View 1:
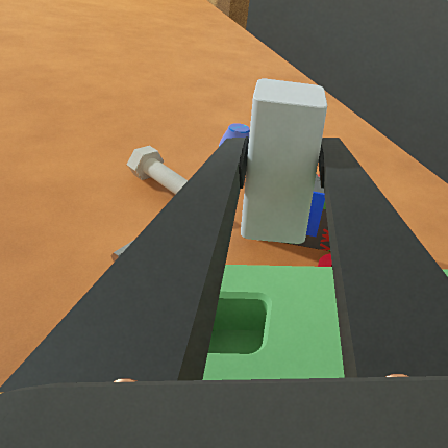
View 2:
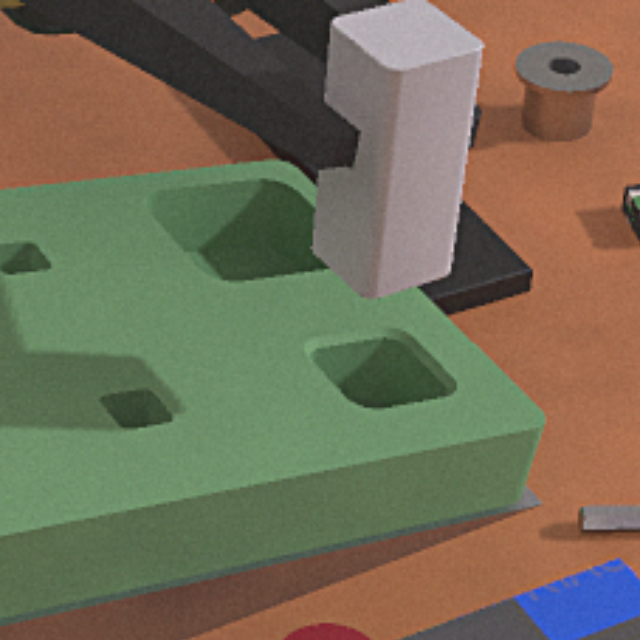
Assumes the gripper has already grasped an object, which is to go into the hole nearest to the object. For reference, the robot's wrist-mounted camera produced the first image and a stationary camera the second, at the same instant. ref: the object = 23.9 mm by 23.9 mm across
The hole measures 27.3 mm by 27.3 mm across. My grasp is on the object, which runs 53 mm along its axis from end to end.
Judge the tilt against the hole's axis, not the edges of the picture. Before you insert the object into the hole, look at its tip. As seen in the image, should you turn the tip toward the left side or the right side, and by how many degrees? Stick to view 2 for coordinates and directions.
The left side, 5.8 degrees
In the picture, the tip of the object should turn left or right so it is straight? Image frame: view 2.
left
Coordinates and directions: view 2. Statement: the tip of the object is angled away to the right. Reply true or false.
true
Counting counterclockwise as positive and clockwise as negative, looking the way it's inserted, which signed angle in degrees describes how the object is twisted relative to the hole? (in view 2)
2.8°
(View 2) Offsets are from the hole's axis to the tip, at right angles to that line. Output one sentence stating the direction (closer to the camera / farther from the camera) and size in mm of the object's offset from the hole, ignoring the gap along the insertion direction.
The object is 20.0 mm closer to the camera.
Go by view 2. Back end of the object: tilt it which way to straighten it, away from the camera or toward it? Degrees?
Away from the camera, 4.5°
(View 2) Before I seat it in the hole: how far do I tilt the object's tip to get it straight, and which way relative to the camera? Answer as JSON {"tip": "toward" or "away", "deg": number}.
{"tip": "toward", "deg": 4.5}
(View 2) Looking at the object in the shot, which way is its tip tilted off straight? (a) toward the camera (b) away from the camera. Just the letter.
b
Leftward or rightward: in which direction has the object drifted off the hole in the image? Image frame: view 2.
Leftward
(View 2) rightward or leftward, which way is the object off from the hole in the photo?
leftward
